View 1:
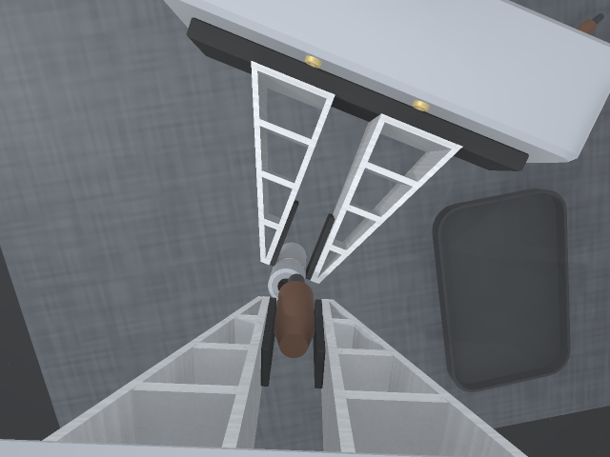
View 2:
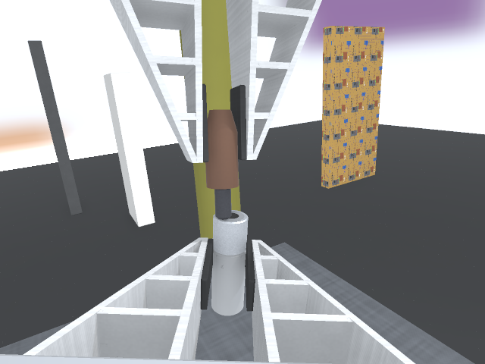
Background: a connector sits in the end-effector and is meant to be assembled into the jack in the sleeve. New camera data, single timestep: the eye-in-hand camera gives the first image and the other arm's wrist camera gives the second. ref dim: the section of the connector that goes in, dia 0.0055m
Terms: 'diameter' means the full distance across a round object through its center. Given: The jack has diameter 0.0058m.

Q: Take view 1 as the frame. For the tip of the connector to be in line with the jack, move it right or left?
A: Left

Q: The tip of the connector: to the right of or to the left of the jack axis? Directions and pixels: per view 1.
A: Right

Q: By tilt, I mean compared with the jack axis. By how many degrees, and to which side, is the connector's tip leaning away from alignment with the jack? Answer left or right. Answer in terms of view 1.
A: 2.0 degrees, left

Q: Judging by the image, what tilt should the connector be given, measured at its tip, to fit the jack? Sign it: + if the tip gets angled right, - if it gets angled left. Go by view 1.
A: 2.0°

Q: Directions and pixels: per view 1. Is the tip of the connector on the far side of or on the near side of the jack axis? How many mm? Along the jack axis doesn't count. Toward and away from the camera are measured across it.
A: Near side, 2.9 mm

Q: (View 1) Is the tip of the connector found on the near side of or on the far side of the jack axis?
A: Near side

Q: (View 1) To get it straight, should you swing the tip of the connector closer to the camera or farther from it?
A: farther

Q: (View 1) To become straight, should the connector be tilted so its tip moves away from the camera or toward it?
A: It should be tilted so its tip moves away from the camera.
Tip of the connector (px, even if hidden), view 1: (296, 280)
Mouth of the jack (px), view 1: (286, 286)
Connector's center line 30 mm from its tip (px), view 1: (294, 332)
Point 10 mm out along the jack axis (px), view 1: (284, 297)
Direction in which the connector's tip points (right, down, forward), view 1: [0.00, -0.33, 0.94]
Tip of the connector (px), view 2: (223, 218)
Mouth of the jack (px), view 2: (230, 215)
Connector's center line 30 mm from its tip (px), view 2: (220, 128)
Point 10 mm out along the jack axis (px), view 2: (231, 188)
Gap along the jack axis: 0.5 mm
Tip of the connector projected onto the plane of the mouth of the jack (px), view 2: (223, 219)
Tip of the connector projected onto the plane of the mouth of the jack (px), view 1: (296, 279)
